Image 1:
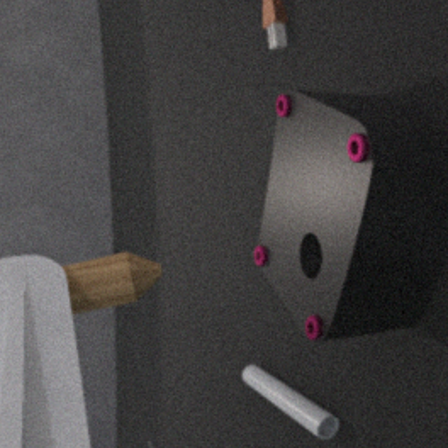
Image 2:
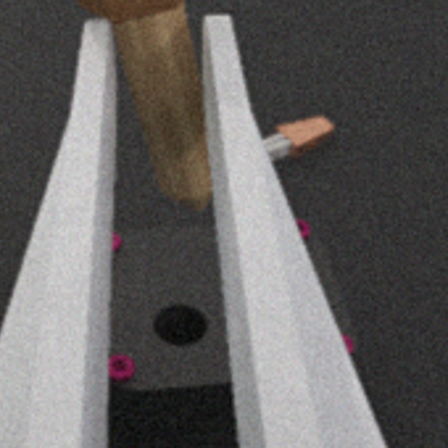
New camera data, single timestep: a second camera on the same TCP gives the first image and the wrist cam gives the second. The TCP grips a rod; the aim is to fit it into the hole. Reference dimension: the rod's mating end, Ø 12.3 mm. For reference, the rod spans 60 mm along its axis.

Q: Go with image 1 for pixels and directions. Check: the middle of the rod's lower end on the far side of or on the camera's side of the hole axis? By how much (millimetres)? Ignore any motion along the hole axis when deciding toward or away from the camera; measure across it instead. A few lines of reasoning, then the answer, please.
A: Image 1: tip at (161,269), hole at (310,255)
Image 2: tip at (199,205), hole at (180,324)
Let g be the gap along the axis, d the offset away from image 1's camera, and s the offset downward in image 1
s ≈ 1.4 mm
In image 1 it looks 36.1 mm out along the axis: 0.86 g + 0.51 d = 36.1
In image 2 it looks 1.2 mm across the axis (right is positive): -0.69 d - 0.72 s = 1.2
Solving: g = 43.9 mm, d = -3.2 mm
=> Camera's side, 3.2 mm

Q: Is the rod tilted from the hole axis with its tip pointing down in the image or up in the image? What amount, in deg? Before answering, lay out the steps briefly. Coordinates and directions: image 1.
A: Tip at (161,269)
20 mm back along its center line: (81,287)
If it were straight, that would be at (79,273)
The difference has a component of 15.0 px down in the image
At about 4.12 px/mm, that's 15.0 / 4.12 = 3.6 mm
Its back end leans asin(3.6 / 20) = 10° that way, so its tip points up in the image
=> Up, 10°

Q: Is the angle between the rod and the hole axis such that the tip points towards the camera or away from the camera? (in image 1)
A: Towards

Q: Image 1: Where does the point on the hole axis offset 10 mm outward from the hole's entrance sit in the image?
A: (279,258)

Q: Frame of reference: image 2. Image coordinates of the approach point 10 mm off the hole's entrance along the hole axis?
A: (183,299)

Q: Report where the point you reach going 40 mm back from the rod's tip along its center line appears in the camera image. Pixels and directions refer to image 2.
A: (151,31)

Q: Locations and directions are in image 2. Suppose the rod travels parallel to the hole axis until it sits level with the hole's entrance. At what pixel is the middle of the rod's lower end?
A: (184,336)

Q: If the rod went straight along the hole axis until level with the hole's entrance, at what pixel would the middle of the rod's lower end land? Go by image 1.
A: (316,260)
